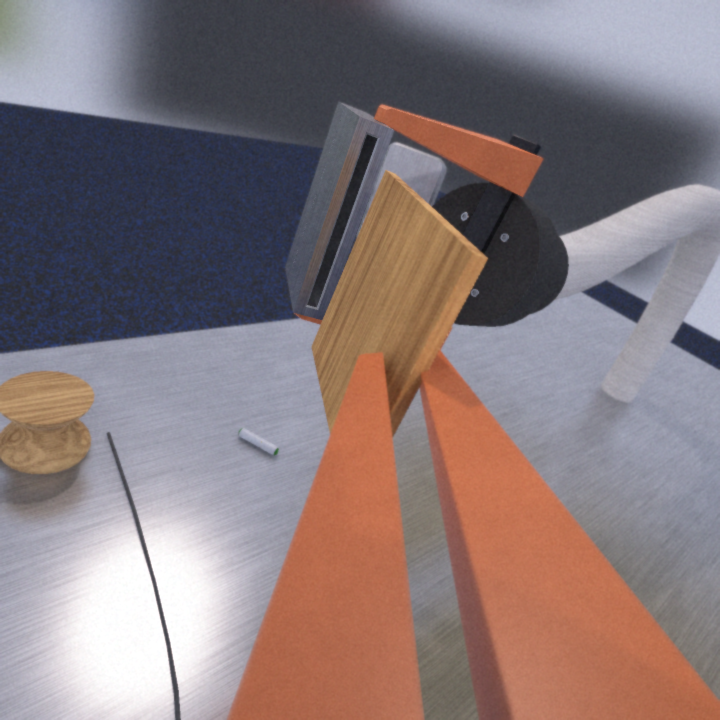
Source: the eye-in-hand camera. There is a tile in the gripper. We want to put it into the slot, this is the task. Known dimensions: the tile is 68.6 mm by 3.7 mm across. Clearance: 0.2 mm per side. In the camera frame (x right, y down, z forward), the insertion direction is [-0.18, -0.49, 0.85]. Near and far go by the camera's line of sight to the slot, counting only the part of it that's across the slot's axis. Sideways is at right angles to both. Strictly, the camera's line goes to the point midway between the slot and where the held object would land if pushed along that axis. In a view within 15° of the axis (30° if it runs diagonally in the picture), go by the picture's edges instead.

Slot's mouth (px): (340, 227)
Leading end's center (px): (350, 265)
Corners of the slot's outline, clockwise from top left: (367, 134), (378, 138), (317, 308), (307, 305)
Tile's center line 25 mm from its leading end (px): (363, 294)
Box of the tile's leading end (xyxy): [311, 169, 395, 349]
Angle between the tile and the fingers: 10 degrees
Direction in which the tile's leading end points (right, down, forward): [-0.18, -0.49, 0.85]
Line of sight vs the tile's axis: 22 degrees
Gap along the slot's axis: 24.2 mm
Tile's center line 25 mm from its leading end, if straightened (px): (363, 294)
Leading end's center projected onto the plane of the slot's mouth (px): (340, 244)
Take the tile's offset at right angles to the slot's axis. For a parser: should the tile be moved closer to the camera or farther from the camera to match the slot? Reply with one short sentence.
It should be moved closer to the camera.
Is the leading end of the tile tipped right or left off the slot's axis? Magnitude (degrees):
0 degrees
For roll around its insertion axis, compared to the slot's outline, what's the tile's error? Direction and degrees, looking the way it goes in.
Clockwise 2°
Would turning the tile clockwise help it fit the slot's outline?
No.
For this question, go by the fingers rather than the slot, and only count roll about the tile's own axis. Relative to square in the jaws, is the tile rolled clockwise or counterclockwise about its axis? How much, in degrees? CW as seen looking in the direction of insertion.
28 degrees clockwise
